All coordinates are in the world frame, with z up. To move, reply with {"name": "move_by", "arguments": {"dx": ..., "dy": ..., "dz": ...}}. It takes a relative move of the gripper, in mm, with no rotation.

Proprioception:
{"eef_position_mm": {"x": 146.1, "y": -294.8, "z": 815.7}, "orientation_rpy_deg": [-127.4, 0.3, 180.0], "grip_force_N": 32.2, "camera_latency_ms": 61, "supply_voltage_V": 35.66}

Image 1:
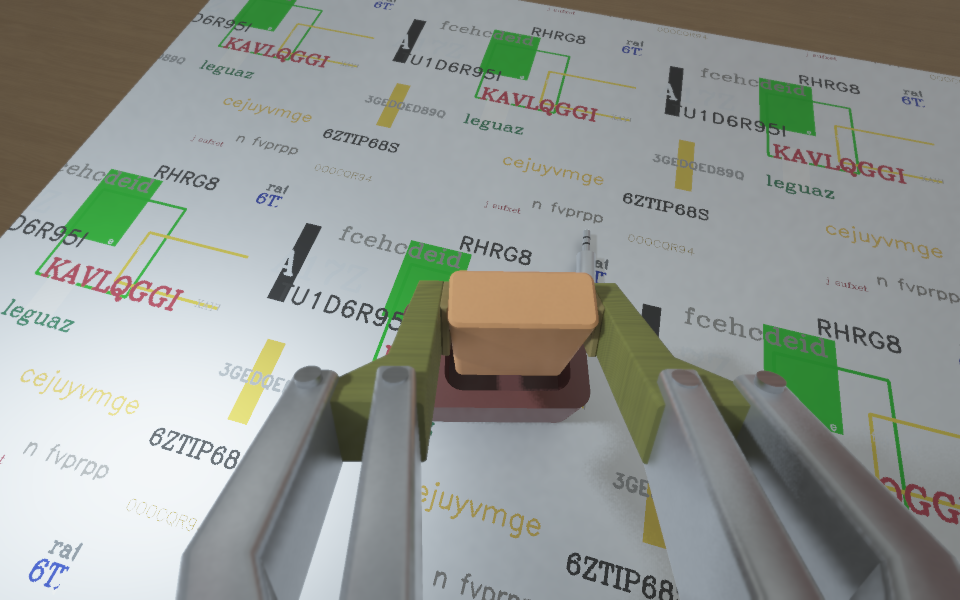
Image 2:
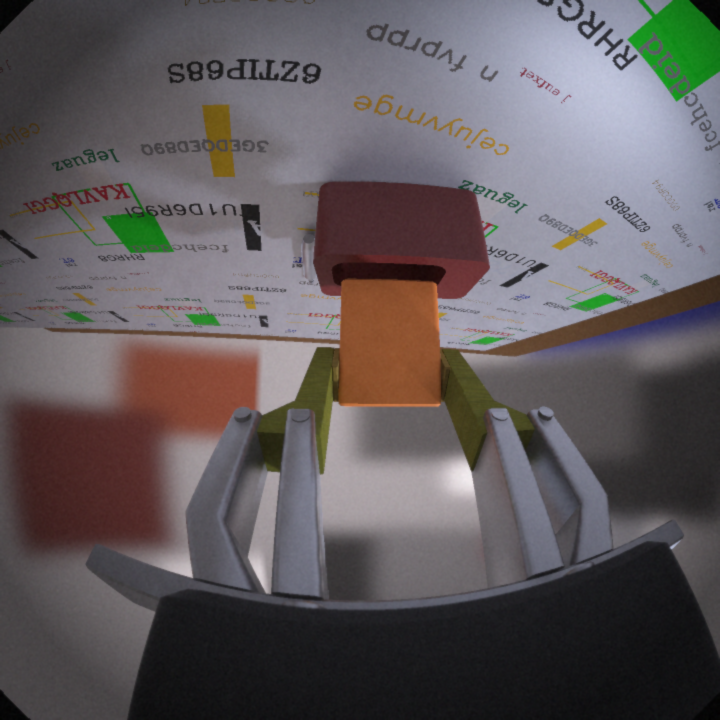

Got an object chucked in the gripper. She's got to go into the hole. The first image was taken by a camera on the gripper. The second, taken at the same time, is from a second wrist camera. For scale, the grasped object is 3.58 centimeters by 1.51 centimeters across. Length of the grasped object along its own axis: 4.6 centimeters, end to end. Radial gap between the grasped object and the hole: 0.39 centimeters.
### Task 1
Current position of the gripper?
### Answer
{"x": 146.1, "y": -294.8, "z": 815.7}
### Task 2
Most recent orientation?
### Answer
[-127.4, 0.3, 180.0]
